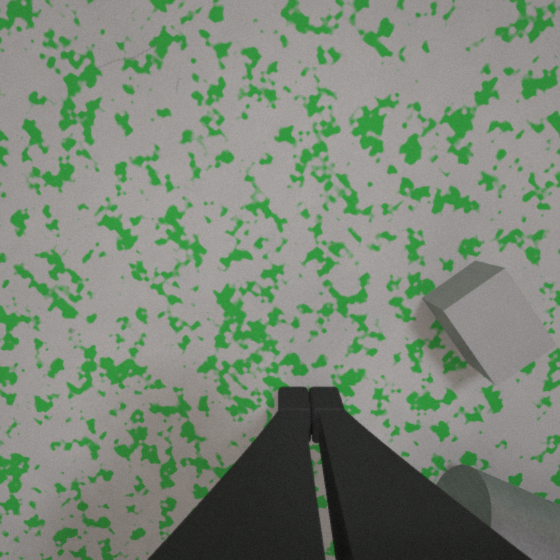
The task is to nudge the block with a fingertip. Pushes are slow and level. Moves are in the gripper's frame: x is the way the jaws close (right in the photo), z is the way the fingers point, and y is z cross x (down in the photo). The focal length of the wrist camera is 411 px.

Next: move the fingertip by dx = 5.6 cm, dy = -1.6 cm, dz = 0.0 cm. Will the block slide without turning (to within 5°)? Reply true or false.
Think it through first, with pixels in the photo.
The push goes from [308, 402] to [481, 356].
In the photo, it goes mostly right.
The center of mass is at [485, 320]. Projected to the push's height, it's at [477, 316].
The push's line passes below the center of mass.
Pushing right, below the center of mass, turns it counterclockwise.
Answer: false
